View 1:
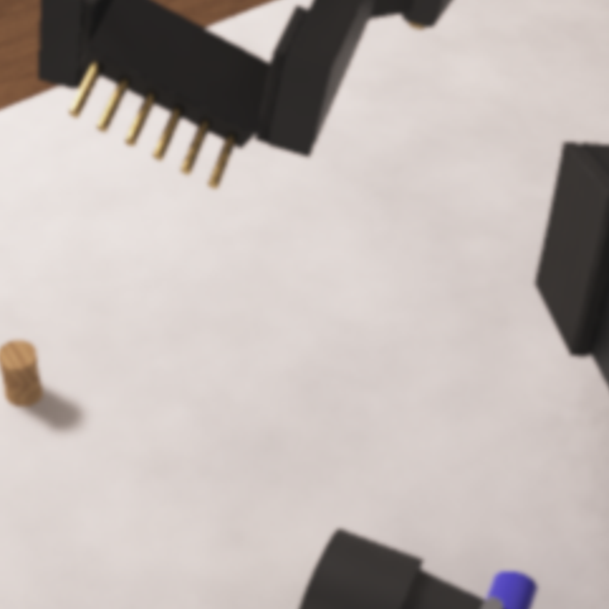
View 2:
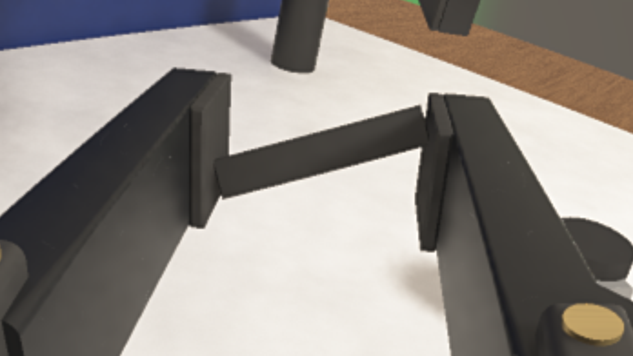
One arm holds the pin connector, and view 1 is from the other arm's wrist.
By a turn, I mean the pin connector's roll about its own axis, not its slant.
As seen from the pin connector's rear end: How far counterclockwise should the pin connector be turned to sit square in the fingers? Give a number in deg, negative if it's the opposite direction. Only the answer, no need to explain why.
-20

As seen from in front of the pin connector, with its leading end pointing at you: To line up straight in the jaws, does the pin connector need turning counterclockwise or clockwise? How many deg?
Counterclockwise, 20 degrees

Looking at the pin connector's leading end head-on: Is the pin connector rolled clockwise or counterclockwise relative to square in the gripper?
Clockwise

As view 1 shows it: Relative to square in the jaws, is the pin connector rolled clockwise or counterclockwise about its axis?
Clockwise
